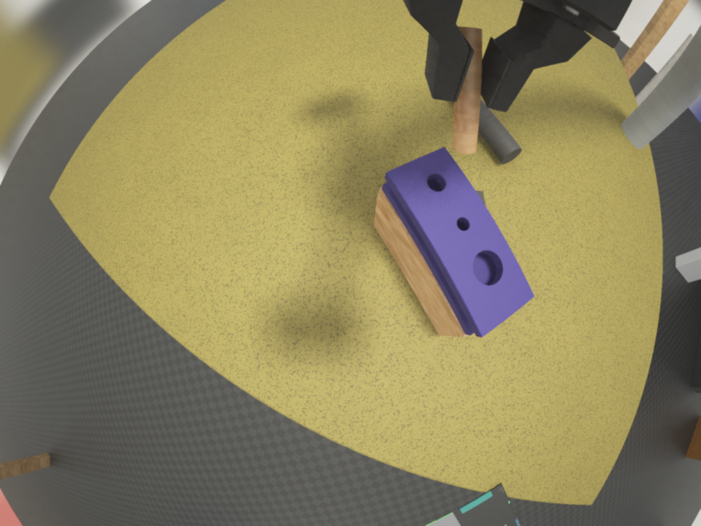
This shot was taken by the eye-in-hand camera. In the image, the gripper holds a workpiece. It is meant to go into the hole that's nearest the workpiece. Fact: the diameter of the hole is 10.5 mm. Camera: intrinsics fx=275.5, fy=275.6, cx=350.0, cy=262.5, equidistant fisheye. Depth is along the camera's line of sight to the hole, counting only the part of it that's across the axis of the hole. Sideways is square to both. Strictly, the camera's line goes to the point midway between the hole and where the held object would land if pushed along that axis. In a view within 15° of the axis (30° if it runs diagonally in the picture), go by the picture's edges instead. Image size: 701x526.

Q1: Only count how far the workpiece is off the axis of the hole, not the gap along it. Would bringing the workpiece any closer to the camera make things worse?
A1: No
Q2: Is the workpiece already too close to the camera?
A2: No
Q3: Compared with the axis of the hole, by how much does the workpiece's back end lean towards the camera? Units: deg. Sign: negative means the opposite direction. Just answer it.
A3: -24
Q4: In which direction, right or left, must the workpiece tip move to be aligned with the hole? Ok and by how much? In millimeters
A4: Left, 2.0 mm
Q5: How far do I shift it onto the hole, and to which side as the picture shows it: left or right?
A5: 2.0 mm to the left
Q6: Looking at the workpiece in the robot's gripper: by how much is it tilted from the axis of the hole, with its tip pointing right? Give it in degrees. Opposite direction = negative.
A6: 25
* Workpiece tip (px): [464, 148]
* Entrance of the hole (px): [436, 182]
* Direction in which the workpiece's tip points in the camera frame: [0.13, 0.68, 0.72]
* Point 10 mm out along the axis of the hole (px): [442, 173]
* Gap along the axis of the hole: 32.6 mm
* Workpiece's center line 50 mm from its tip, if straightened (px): [520, 61]
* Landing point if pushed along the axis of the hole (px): [441, 182]
